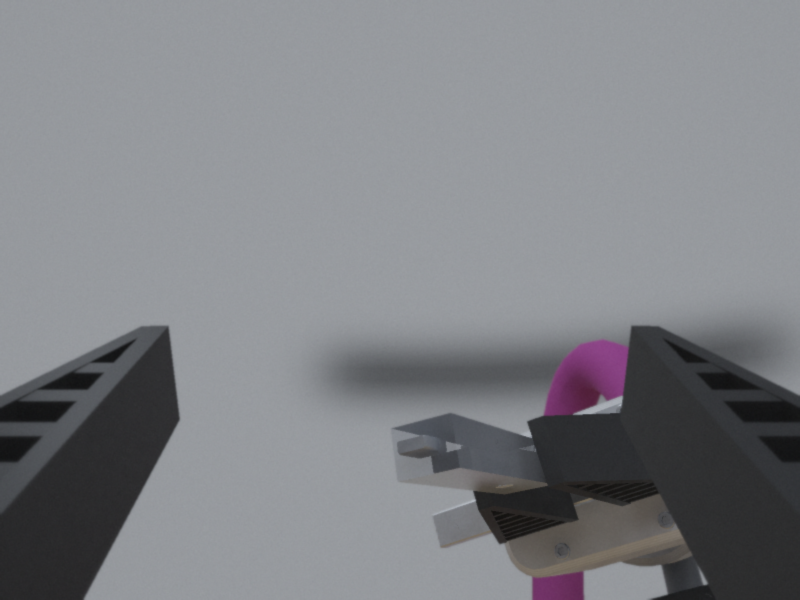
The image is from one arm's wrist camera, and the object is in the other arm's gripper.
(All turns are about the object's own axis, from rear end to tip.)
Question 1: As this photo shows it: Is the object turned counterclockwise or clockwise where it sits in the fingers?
Clockwise
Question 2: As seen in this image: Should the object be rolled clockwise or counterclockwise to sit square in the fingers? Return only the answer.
Counterclockwise
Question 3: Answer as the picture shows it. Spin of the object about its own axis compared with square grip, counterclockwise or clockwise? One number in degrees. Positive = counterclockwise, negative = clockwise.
-7
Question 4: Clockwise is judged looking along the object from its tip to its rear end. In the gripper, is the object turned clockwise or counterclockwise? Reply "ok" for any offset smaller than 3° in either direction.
Clockwise
